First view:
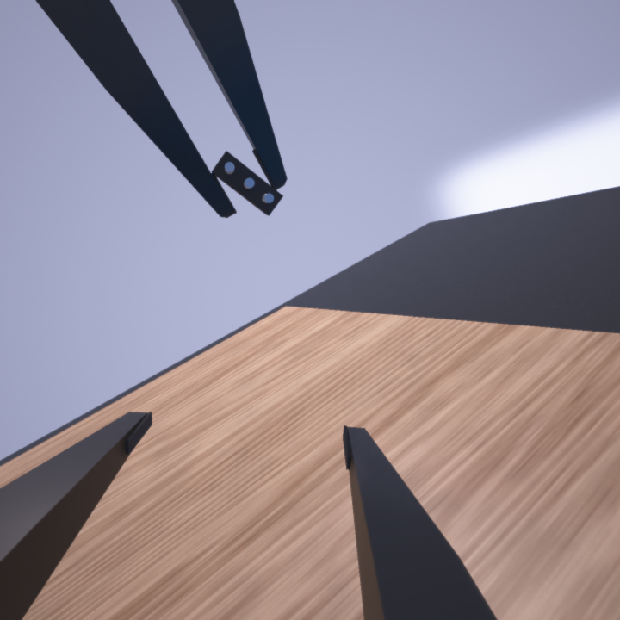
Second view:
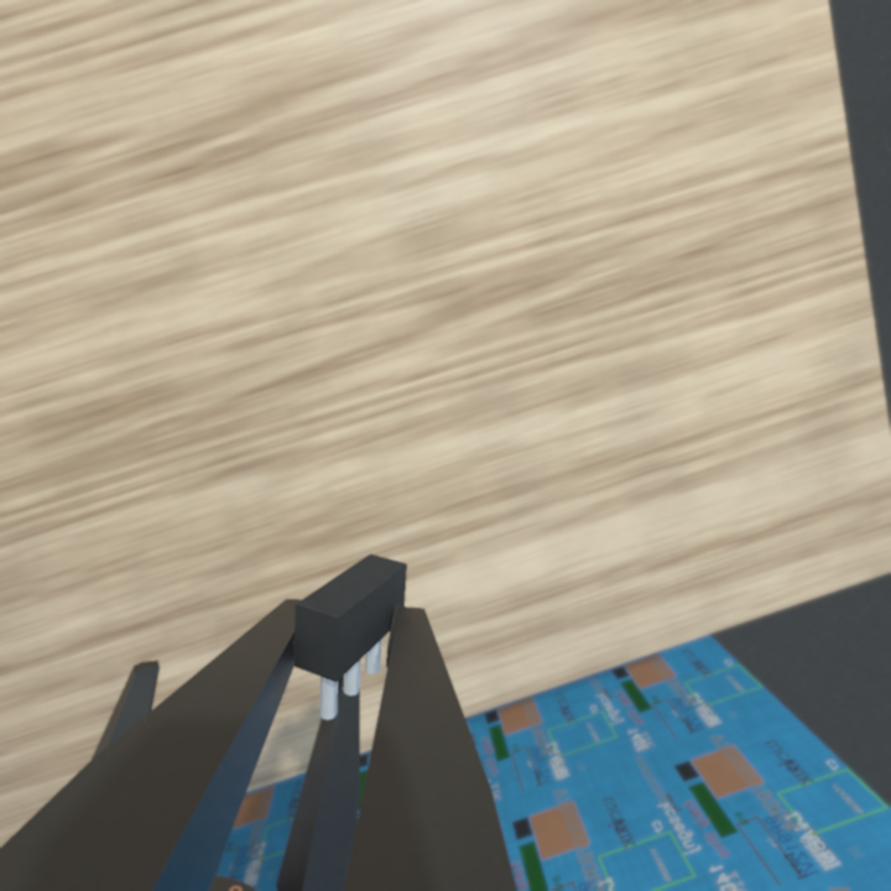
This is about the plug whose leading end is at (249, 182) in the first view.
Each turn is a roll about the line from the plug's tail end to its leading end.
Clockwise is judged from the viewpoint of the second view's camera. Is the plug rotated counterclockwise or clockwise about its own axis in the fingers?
clockwise
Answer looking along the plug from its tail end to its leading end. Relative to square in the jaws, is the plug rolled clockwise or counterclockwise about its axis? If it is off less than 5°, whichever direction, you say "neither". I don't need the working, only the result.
clockwise
